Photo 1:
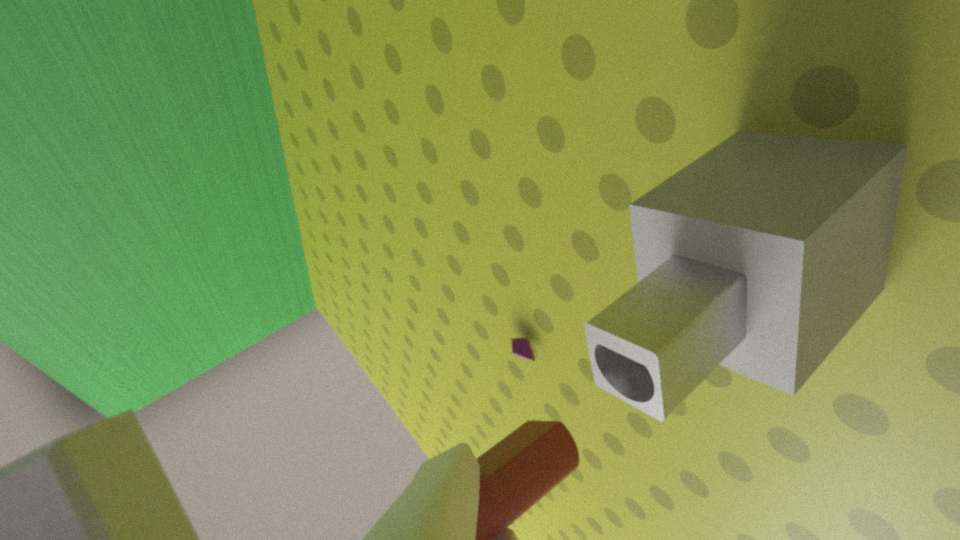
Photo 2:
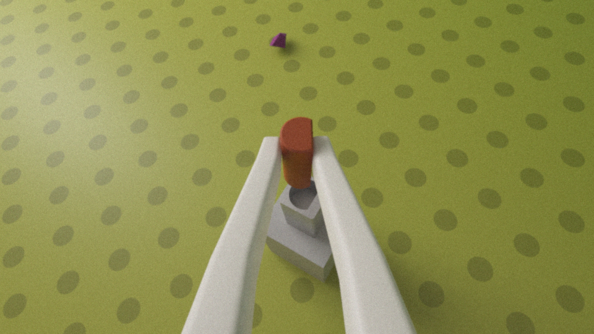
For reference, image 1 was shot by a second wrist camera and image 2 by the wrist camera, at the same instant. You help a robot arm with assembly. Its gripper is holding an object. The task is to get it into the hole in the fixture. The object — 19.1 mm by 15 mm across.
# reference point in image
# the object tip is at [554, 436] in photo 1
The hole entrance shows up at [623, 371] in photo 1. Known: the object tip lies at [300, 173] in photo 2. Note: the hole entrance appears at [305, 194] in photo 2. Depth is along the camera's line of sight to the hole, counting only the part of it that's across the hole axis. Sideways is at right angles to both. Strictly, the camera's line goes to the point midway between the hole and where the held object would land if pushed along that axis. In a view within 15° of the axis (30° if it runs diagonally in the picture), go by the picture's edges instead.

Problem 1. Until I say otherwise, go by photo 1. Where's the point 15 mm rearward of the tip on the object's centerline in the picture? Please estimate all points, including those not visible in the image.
[513, 469]

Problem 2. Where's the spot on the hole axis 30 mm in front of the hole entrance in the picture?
[551, 434]

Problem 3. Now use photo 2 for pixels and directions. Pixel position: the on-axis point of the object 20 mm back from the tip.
[300, 158]

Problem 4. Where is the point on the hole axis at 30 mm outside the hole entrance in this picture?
[302, 173]

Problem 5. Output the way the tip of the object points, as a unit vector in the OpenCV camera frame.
[0.00, 0.42, 0.91]

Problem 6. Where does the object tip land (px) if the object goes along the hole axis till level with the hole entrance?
[303, 193]

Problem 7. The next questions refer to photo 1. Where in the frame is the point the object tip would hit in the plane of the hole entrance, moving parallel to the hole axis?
[624, 374]

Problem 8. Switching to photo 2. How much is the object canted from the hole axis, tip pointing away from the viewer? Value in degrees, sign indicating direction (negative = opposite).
3

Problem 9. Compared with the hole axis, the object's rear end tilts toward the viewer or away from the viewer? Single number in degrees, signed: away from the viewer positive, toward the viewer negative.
-3

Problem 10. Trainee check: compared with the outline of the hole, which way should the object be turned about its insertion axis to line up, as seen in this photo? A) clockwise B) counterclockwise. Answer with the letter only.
A

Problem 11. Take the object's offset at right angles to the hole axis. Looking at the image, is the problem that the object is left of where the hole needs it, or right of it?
It's left of it.

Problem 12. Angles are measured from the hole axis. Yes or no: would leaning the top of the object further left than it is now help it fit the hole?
yes

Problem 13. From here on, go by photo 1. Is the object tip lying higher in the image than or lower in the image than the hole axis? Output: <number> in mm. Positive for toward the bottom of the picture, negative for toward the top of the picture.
1.0

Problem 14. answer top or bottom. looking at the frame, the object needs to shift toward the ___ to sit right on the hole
top

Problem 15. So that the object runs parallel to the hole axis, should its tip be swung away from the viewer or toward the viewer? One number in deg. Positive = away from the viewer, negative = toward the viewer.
-4
